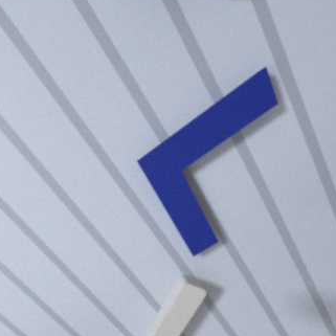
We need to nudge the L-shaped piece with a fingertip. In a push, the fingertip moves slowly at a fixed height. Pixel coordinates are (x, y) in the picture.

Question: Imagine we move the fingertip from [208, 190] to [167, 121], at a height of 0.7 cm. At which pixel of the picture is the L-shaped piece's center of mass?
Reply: [195, 169]

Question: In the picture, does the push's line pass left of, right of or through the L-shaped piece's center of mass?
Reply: Through it

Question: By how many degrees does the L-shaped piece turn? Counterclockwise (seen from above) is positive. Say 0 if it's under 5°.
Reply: 0
